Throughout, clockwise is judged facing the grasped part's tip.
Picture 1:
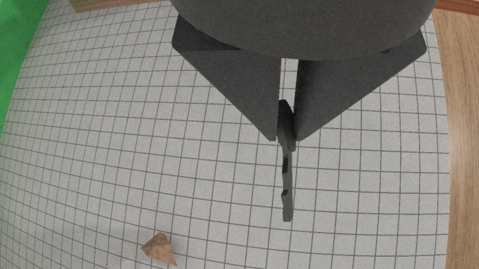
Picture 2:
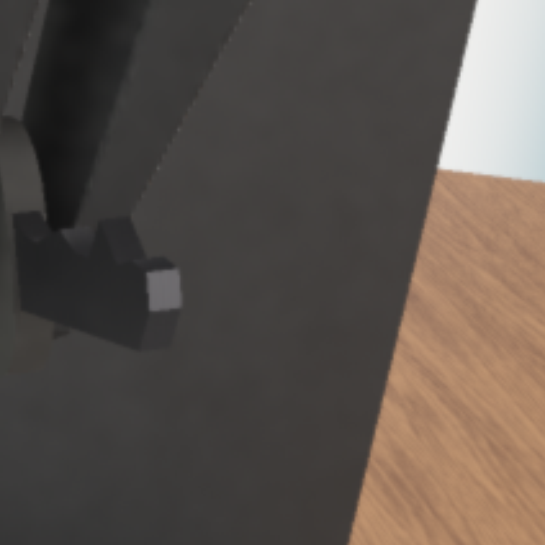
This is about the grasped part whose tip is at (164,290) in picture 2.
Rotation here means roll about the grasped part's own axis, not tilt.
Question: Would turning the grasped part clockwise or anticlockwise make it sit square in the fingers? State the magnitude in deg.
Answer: clockwise, 20°
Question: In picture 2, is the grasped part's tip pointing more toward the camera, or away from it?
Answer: toward
